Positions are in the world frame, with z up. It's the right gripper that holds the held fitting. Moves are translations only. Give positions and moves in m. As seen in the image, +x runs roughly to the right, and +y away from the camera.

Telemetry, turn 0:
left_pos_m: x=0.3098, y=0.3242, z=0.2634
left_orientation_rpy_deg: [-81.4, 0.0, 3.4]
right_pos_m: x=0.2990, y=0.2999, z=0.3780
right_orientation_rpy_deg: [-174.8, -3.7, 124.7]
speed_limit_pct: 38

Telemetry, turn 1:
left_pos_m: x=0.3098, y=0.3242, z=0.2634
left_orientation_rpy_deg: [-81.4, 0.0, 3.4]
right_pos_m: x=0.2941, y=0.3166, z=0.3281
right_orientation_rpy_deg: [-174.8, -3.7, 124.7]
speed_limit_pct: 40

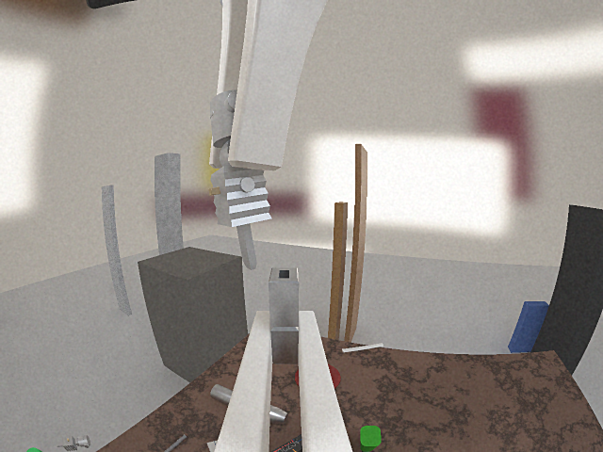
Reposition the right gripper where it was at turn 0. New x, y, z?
x=0.2990, y=0.2999, z=0.3780
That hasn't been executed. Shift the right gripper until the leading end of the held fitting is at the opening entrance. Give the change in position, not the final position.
x=0.0120, y=0.0010, z=-0.0022
